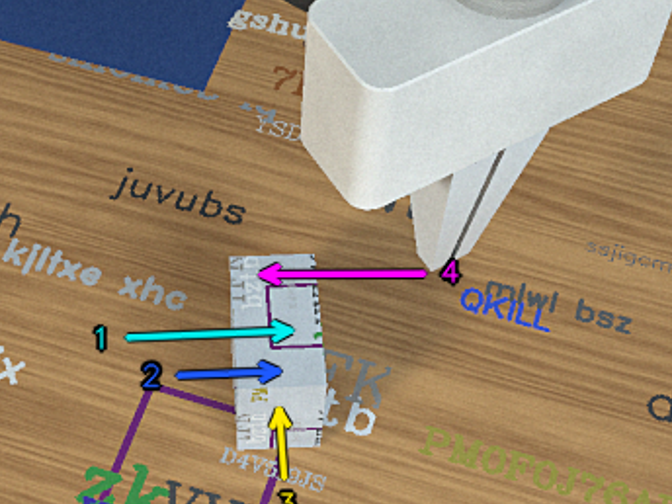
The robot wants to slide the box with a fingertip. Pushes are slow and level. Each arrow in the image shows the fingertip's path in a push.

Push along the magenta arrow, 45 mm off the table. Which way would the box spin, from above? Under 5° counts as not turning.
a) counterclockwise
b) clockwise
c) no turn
a
